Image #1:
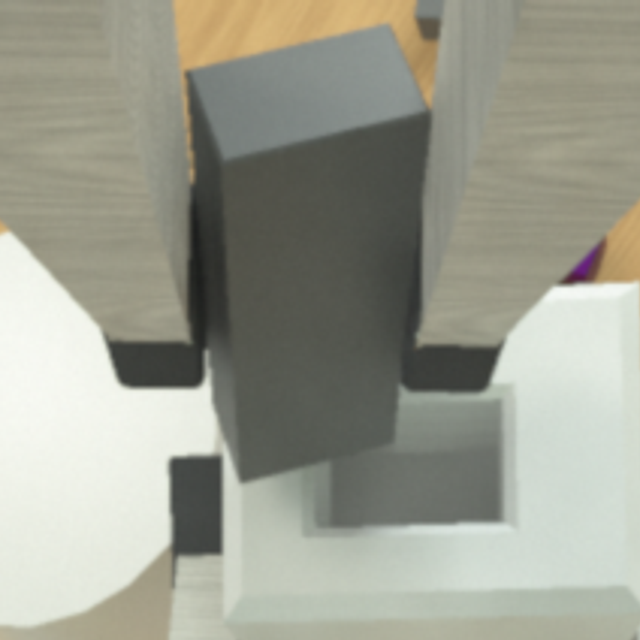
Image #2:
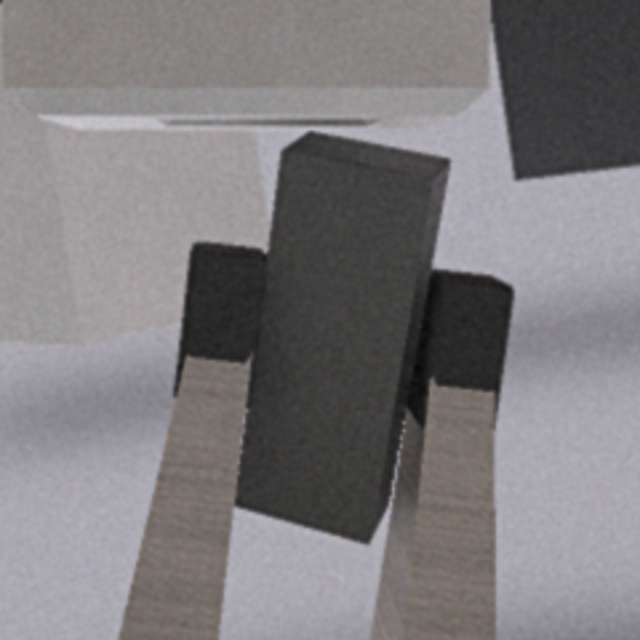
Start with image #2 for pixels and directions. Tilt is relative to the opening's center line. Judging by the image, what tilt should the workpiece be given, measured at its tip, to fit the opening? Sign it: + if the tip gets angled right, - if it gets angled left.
-8°

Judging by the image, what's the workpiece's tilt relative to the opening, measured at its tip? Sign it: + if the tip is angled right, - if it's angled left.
8°

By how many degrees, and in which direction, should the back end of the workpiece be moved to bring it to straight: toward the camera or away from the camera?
16°, toward the camera

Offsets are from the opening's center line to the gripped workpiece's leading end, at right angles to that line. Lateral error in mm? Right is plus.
10.4 mm

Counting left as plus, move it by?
10.4 mm

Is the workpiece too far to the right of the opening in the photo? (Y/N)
Y

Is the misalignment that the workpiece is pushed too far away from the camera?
Yes
